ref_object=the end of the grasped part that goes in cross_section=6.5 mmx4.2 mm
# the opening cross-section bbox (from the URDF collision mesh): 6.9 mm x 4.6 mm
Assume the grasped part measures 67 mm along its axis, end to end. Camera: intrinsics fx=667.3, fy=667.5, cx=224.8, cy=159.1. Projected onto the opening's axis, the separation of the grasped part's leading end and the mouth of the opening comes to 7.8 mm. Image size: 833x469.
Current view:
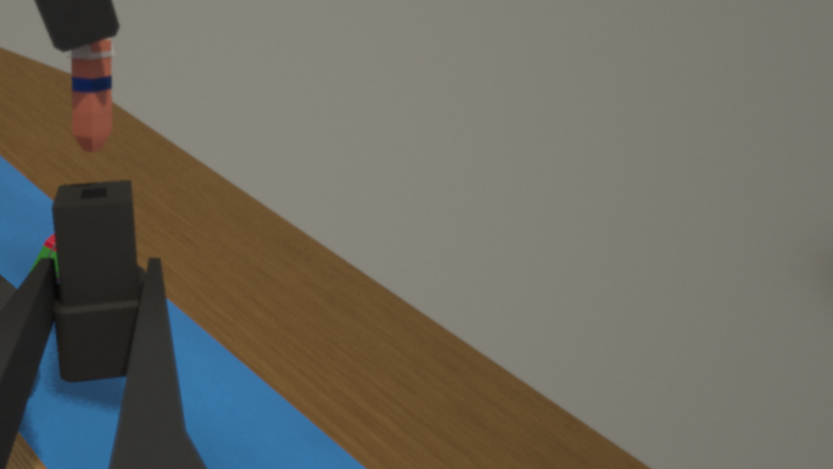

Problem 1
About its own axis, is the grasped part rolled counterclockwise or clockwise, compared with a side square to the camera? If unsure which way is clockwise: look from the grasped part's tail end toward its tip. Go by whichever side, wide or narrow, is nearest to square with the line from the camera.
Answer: clockwise

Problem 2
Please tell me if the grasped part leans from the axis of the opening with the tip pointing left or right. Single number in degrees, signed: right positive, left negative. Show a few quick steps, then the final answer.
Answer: Tip at (92, 150)
10 mm back along its center line: (92, 97)
If it were straight, that would be at (88, 96)
The difference has a component of 3.9 px right
At about 5.56 px/mm, that's 3.9 / 5.56 = 0.7 mm
Its tail end leans asin(0.7 / 10) = 4° that way, so its tip points left
So: -4

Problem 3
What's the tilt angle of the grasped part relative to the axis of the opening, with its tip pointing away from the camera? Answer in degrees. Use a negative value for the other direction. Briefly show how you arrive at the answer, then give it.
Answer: Tip at (92, 150)
10 mm back along its center line: (92, 97)
If it were straight, that would be at (88, 96)
The difference has a component of 0.3 px toward the camera
At about 0.65 px/mm, that's 0.3 / 0.65 = 0.5 mm
Its tail end leans asin(0.5 / 10) = 3° that way, so its tip points away from the camera
So: 3

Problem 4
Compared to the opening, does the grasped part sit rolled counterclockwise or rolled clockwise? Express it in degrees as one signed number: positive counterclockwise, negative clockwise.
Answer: -32
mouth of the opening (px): (93, 193)
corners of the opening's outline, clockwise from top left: (82, 189), (106, 187), (106, 197), (80, 199)
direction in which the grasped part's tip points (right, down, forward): [-0.04, 0.97, 0.24]
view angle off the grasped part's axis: 76°
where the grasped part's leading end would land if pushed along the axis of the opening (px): (96, 190)
